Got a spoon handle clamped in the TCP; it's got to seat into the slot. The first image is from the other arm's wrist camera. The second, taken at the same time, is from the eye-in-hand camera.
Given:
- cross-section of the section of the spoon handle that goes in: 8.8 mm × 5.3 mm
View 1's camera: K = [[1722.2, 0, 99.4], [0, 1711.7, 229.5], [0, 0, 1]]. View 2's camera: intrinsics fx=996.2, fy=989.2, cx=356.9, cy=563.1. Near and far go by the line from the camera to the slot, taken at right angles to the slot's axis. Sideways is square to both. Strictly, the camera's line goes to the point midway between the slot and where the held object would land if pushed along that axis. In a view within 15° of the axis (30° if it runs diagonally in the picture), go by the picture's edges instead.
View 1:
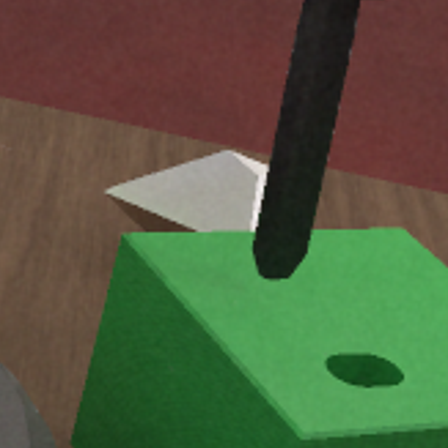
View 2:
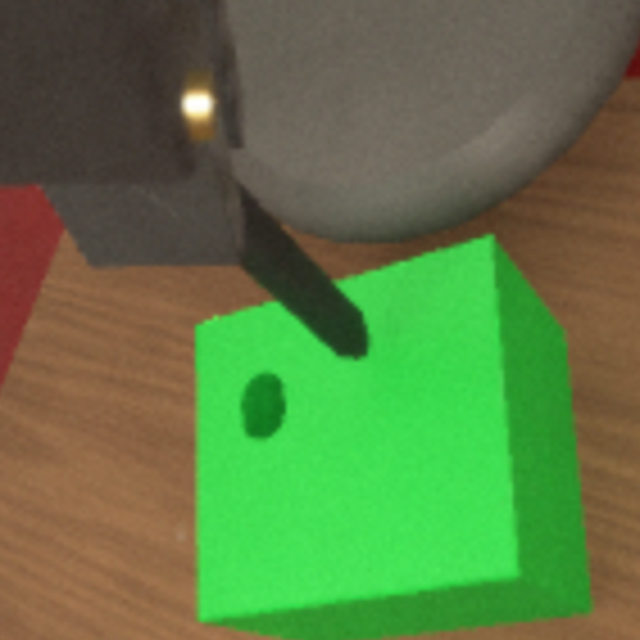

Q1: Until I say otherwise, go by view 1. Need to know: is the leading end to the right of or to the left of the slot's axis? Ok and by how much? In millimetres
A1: 16.7 mm left
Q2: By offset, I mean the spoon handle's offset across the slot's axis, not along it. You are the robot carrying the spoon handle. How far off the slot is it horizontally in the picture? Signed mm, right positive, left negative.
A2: -16.7 mm
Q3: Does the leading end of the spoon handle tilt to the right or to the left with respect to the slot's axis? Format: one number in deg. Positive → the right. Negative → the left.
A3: 4
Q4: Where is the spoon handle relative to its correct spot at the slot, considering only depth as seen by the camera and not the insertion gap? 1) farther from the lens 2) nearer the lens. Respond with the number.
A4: 1
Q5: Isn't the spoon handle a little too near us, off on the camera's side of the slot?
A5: No
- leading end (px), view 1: (274, 274)
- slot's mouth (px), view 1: (364, 370)
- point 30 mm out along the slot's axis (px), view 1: (425, 185)
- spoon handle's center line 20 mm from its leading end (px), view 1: (299, 154)
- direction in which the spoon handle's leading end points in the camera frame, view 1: [-0.14, 0.89, 0.43]
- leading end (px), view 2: (360, 344)
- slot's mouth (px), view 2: (263, 405)
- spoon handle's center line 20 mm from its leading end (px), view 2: (298, 283)
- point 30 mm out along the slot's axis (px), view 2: (148, 341)
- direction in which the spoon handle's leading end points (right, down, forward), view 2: [0.44, 0.24, 0.87]
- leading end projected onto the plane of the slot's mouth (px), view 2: (371, 353)
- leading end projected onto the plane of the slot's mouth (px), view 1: (267, 297)
